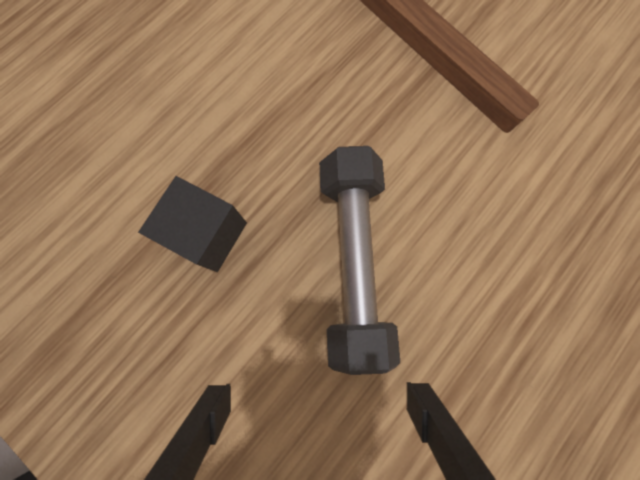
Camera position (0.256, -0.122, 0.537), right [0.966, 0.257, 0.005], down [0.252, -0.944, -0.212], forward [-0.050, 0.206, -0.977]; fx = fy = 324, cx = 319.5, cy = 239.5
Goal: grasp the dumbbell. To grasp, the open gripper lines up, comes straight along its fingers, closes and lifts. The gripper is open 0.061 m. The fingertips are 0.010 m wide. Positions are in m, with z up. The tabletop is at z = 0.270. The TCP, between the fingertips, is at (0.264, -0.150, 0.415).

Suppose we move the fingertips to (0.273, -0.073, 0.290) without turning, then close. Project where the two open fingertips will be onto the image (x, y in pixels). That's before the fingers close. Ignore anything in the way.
(315, 253) and (394, 252)

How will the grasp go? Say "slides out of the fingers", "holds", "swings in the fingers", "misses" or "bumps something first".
holds

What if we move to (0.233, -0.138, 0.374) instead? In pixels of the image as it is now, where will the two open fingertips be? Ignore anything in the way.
(199, 331) and (325, 330)

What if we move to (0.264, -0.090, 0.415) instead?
(280, 233) and (438, 232)

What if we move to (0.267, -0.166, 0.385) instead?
(244, 418) and (386, 416)

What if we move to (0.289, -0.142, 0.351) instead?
(309, 363) and (422, 362)
